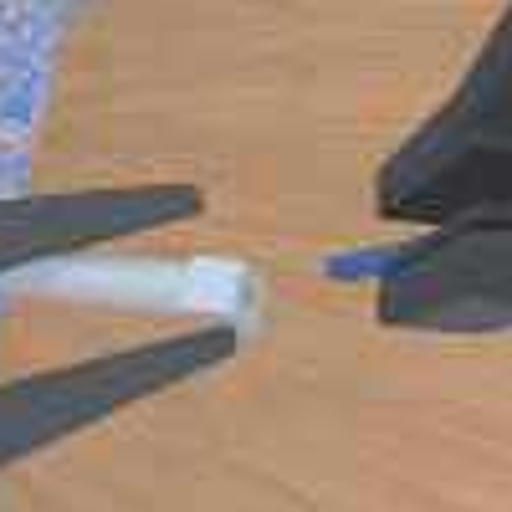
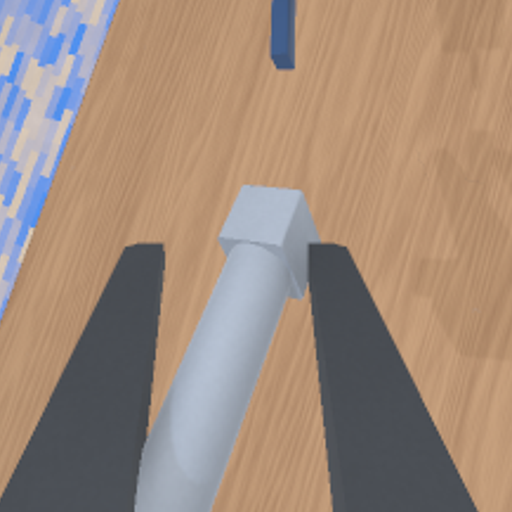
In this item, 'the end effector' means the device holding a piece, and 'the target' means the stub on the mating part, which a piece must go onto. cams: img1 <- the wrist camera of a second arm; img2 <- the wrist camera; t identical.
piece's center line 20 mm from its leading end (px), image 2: (234, 334)
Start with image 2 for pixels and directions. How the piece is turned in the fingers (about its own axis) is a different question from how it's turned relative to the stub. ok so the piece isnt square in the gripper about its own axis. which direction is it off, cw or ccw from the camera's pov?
ccw
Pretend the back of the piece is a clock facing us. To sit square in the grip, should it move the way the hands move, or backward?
It should move the way the hands move, 18.9°.
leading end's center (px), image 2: (282, 214)
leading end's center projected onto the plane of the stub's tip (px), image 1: (352, 274)
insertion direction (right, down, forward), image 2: [0.05, -0.91, 0.42]
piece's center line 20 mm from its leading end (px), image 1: (150, 285)
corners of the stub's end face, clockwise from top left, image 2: (269, 54), (287, 53), (295, 69), (277, 70)
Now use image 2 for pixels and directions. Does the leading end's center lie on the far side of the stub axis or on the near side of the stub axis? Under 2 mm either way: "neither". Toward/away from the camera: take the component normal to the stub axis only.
far side
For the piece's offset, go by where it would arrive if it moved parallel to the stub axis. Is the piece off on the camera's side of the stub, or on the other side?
the other side
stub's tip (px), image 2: (282, 62)
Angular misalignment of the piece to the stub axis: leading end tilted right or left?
right
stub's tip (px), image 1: (337, 271)
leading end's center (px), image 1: (250, 297)
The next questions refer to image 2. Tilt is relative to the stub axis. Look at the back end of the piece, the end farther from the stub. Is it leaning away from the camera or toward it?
Toward it
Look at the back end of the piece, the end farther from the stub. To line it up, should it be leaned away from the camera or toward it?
Away
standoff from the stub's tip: 23.7 mm
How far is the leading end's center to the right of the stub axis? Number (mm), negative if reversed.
0.6
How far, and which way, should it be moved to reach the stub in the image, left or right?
0.6 mm left
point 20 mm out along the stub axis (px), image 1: (250, 291)
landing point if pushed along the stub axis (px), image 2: (286, 71)
